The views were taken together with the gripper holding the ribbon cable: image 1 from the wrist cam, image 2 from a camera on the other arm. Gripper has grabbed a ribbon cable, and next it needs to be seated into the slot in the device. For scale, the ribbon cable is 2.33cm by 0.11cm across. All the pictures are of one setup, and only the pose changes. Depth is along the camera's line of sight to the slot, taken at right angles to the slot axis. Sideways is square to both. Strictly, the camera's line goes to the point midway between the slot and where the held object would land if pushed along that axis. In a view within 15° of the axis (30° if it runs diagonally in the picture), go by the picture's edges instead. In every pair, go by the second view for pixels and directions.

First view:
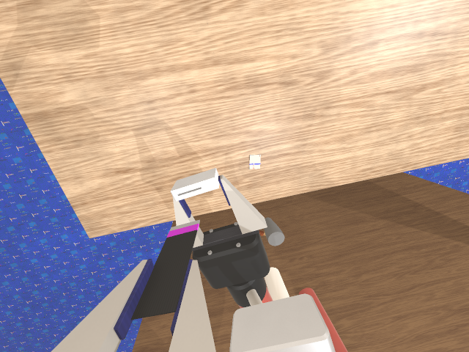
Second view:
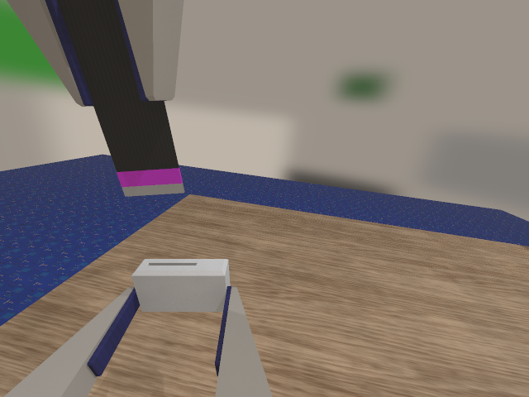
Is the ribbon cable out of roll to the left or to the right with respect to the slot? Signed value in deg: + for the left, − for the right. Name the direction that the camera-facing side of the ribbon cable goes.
-0.9
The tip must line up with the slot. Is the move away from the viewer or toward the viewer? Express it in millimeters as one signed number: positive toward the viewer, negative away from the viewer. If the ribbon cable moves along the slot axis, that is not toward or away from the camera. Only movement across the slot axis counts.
-6.6
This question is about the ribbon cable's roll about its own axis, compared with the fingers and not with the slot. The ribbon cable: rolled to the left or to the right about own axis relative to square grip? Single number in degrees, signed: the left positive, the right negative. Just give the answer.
-18.0
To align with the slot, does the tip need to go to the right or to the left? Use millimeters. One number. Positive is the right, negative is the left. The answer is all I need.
+1.1
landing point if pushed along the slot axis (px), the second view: [171, 273]

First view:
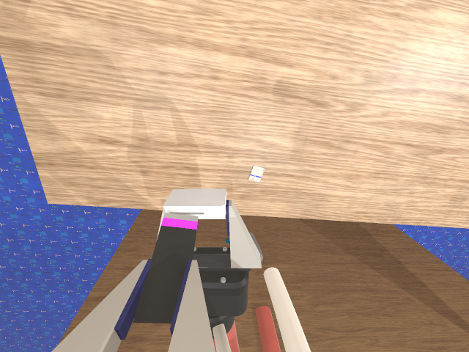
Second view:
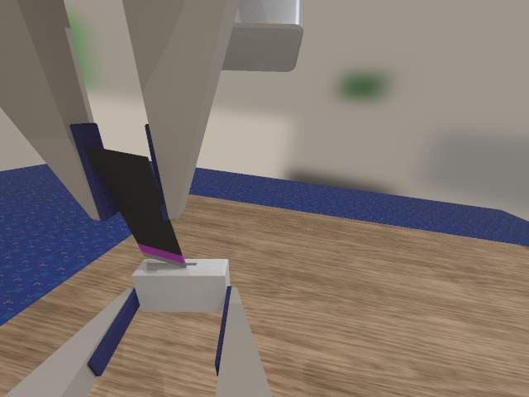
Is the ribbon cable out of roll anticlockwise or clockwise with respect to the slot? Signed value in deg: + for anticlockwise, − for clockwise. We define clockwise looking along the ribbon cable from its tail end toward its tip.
-15.3
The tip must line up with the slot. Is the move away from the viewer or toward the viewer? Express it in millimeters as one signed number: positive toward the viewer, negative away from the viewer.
+1.6
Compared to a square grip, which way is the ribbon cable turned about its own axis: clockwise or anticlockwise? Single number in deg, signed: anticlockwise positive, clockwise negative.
-15.6
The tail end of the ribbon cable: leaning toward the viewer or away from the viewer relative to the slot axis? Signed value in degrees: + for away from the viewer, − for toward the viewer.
-16.5
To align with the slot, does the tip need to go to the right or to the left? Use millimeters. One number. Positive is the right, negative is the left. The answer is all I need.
+2.8
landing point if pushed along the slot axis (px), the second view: [165, 263]

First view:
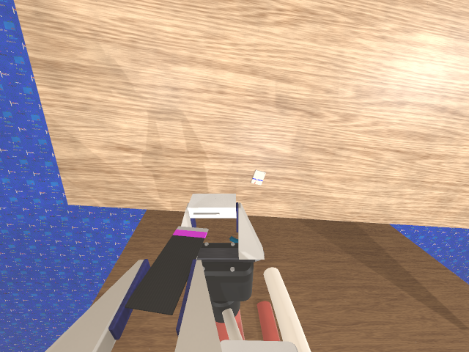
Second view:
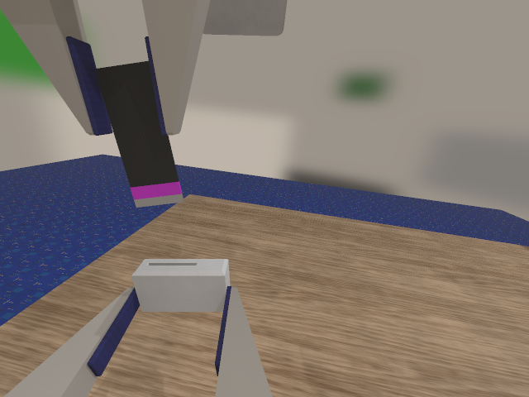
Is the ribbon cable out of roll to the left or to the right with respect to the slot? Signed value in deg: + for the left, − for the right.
0.0
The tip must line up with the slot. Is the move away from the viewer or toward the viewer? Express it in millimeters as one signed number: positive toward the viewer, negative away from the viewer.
+10.1
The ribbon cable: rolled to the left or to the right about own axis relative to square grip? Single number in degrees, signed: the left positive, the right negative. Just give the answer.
+0.4
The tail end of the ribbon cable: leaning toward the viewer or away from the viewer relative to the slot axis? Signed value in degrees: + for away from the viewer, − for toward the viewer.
+8.5
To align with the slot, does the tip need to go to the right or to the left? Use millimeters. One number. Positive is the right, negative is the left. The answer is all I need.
0.0
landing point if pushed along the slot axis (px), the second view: [169, 252]

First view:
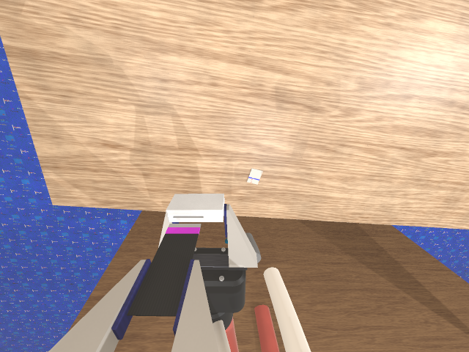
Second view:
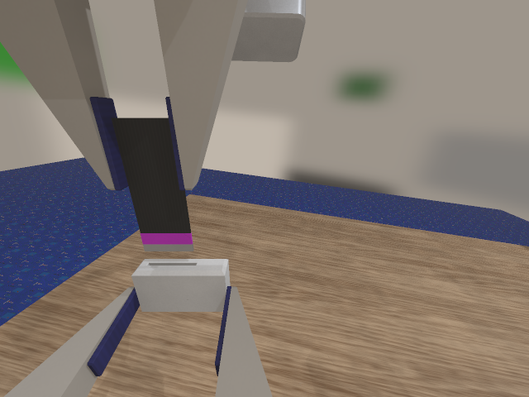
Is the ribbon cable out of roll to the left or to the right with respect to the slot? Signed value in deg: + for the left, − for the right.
0.0
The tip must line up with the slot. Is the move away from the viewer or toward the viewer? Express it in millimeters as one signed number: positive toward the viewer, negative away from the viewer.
0.0
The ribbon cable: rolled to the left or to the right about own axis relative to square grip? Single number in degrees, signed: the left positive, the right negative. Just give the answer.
0.0
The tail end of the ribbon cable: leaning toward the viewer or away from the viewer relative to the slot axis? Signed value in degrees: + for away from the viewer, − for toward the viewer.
0.0
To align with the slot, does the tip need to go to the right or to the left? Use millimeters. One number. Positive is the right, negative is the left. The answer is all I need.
0.0
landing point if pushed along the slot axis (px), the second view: [172, 263]

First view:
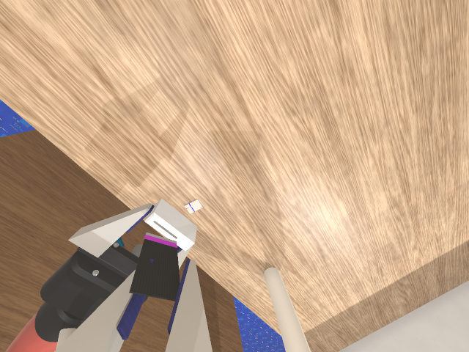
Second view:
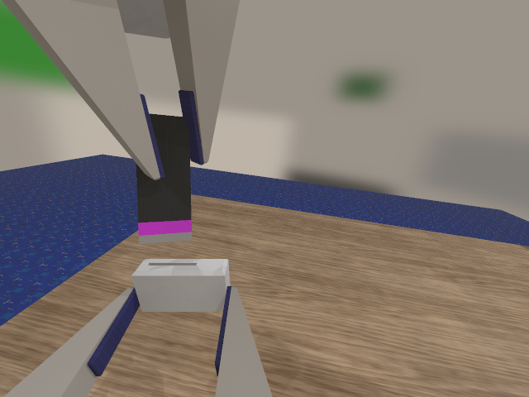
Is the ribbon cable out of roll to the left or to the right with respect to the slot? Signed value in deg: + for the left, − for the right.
-18.7
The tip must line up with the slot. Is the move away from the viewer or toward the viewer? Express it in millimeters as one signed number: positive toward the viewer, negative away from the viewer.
+2.3
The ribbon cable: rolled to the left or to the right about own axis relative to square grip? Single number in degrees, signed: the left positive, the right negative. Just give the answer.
+27.1
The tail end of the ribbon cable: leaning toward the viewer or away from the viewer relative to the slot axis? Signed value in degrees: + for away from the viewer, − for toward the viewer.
+16.8
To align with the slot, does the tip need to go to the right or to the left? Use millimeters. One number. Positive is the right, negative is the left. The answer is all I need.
+0.5
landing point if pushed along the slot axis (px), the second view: [170, 261]

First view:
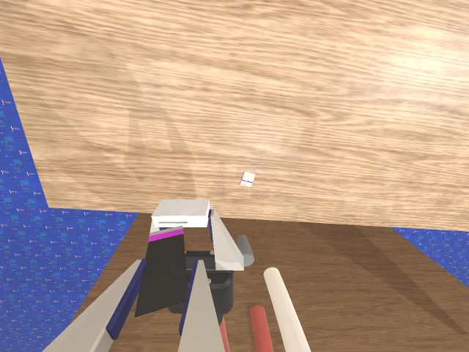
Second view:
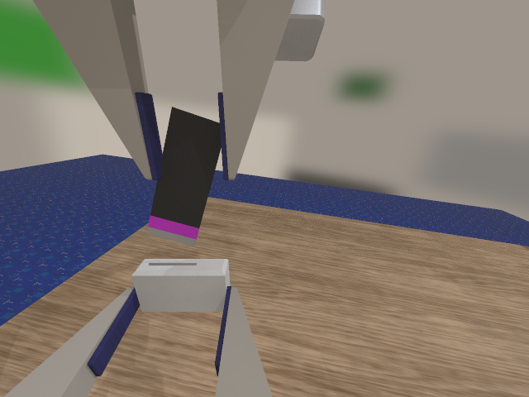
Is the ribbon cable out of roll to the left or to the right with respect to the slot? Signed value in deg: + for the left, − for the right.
-1.8
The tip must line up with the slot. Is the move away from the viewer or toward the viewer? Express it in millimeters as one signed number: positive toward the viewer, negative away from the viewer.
+3.3
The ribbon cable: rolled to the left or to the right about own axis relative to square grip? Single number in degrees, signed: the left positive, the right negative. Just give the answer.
-2.9
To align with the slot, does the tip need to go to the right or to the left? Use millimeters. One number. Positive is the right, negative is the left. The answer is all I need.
-1.7
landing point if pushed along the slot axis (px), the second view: [174, 259]
